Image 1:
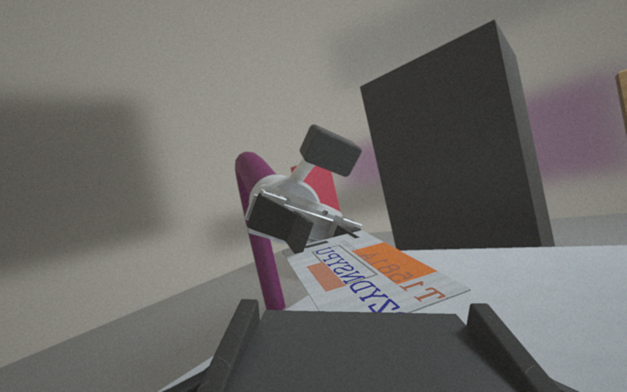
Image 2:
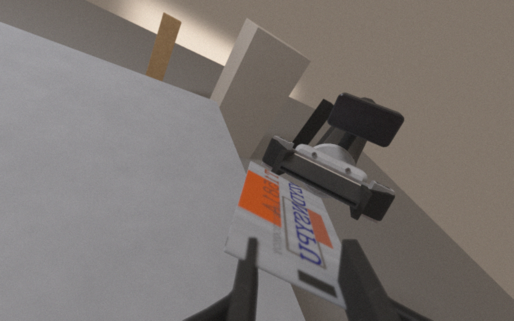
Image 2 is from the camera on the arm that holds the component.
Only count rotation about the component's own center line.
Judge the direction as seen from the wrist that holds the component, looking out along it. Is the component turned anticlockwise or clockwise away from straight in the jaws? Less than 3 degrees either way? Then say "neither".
clockwise
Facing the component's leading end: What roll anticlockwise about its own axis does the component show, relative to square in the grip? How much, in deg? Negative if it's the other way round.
29.5
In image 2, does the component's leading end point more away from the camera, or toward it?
away
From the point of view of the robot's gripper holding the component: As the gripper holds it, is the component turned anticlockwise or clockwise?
clockwise
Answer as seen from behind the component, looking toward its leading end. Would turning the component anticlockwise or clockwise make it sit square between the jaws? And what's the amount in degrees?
29.5 degrees anticlockwise
